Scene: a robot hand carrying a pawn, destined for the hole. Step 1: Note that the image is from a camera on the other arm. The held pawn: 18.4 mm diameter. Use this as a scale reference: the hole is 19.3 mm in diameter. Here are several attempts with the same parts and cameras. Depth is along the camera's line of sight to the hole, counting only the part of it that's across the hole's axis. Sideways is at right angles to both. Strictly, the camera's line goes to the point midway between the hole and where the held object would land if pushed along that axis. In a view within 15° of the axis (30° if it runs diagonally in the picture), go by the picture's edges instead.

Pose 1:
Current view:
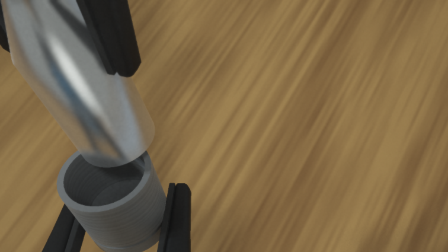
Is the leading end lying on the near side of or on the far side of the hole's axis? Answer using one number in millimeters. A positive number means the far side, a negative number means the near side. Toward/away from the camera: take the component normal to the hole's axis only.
4.7
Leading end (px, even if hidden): (118, 138)

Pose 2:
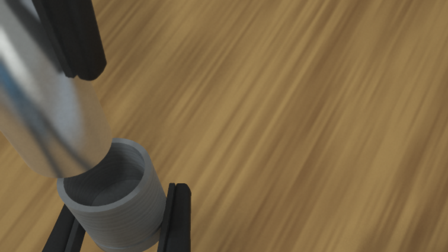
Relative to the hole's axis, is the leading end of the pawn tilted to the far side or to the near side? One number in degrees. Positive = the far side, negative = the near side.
7
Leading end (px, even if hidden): (69, 143)

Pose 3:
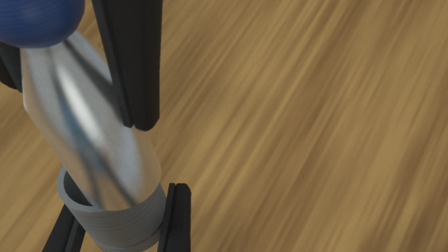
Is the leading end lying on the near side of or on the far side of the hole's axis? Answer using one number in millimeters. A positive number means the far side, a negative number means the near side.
-4.7
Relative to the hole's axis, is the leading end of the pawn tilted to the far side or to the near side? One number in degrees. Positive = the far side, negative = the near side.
0
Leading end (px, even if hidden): (123, 178)

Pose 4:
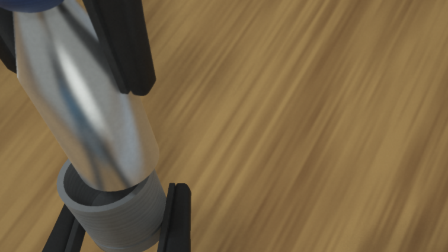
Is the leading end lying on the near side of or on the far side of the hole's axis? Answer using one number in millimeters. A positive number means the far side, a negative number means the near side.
-3.0
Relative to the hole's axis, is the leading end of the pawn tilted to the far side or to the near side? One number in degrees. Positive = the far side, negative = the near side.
-1
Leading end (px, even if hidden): (120, 160)

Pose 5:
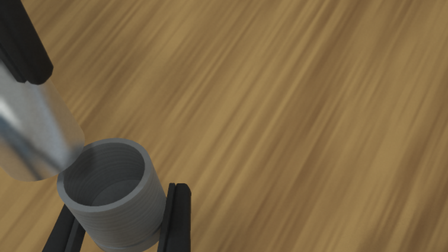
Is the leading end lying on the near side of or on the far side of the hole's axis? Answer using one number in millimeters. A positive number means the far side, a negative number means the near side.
8.5
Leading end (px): (45, 150)

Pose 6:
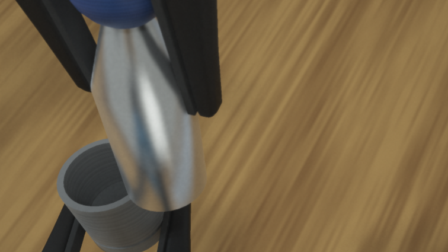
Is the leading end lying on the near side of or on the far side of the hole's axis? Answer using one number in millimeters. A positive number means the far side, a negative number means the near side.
-11.9
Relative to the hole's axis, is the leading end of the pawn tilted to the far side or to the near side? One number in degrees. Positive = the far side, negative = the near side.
-4
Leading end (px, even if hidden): (167, 181)
